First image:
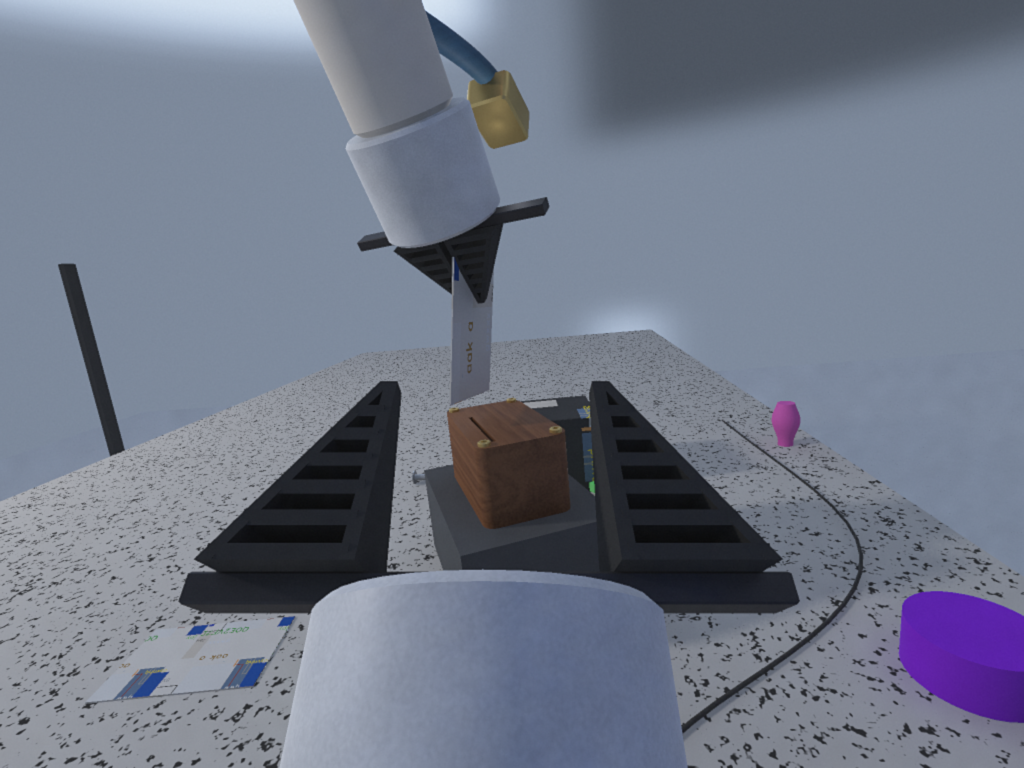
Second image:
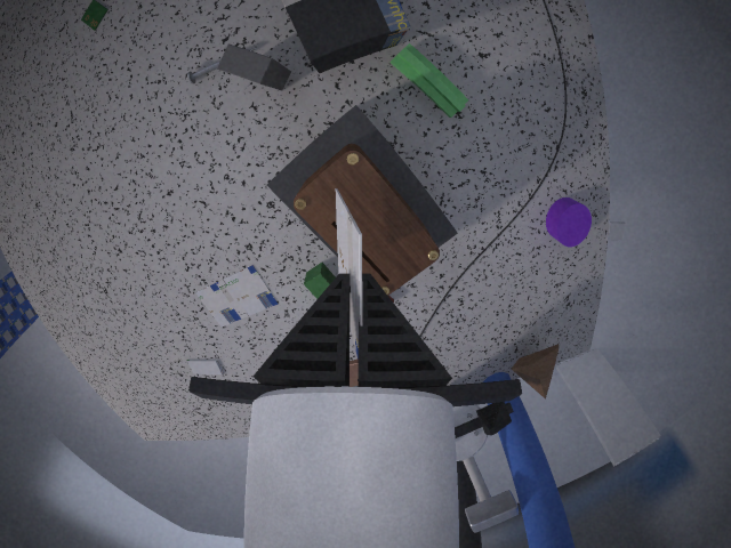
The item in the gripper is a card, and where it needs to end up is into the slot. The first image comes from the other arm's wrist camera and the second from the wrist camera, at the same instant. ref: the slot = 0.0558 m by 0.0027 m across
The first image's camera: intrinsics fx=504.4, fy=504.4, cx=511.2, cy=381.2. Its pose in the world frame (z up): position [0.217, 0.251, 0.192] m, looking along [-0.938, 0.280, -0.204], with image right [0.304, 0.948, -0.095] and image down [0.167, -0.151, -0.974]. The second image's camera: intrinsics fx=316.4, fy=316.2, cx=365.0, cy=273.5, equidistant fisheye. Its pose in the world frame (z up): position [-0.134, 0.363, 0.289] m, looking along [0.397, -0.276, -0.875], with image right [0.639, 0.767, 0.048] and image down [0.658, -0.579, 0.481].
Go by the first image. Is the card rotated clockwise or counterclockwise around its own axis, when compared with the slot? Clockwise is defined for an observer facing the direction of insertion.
clockwise
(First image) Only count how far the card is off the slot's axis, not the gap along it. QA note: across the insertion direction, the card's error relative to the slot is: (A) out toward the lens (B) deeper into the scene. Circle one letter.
B
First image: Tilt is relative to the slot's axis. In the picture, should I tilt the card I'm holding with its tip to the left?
No
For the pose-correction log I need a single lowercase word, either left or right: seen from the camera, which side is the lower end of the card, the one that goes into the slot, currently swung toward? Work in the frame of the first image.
left
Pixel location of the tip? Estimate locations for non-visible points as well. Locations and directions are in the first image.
[470, 397]
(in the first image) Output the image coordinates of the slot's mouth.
[481, 428]
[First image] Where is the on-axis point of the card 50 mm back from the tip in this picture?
[473, 317]
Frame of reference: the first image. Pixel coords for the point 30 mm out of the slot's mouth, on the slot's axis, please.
[475, 378]
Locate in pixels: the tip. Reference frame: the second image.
[337, 234]
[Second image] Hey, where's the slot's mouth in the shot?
[362, 253]
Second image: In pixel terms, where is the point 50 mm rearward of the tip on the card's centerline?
[348, 269]
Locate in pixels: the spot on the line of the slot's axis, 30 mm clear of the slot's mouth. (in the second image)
[364, 276]
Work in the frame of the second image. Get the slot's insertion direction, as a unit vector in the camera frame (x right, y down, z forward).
[-0.05, -0.48, 0.88]
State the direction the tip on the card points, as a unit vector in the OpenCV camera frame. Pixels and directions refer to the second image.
[-0.17, -0.41, 0.89]
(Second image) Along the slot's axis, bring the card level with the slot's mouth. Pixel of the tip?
[338, 226]
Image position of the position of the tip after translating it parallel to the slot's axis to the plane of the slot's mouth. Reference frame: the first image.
[473, 418]
